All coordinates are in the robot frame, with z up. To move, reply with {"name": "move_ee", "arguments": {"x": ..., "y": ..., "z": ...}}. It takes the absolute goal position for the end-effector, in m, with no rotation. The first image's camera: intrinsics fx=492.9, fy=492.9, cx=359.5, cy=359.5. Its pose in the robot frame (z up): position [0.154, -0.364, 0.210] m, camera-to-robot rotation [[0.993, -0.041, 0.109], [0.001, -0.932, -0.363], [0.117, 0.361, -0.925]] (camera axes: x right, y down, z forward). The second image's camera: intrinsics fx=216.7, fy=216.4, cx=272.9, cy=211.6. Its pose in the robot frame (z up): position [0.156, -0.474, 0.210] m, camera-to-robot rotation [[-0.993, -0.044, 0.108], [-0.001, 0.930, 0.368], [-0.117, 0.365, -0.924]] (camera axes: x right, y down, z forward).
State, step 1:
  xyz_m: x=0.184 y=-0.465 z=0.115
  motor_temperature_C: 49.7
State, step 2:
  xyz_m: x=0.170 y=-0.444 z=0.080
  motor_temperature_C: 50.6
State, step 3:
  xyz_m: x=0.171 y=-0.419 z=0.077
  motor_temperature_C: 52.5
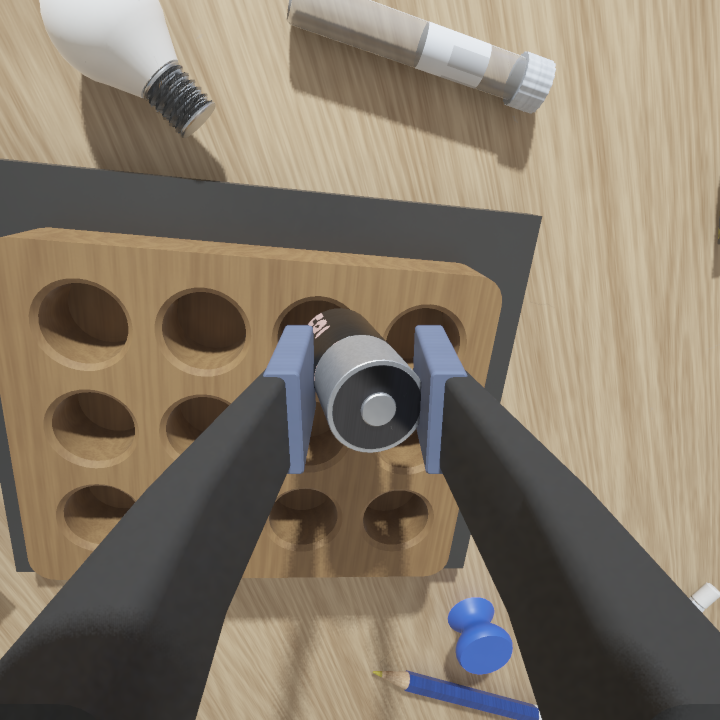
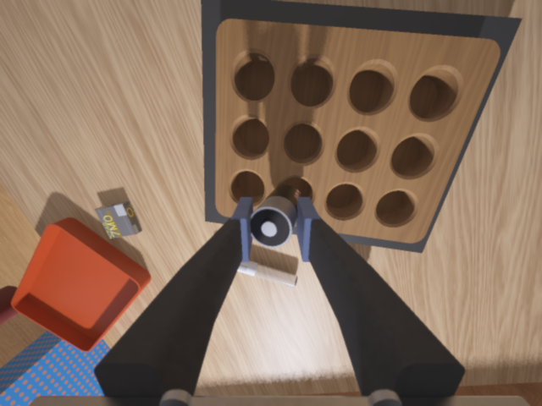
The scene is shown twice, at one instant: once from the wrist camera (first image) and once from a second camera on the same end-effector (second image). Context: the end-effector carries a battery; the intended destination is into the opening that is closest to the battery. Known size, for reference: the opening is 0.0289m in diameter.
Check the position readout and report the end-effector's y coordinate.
-0.419 m

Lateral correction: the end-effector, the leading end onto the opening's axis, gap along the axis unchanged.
{"name": "move_ee", "arguments": {"x": 0.164, "y": -0.421, "z": 0.077}}

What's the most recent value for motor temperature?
52.5 C

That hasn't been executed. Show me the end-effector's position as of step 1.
x=0.184 y=-0.465 z=0.115
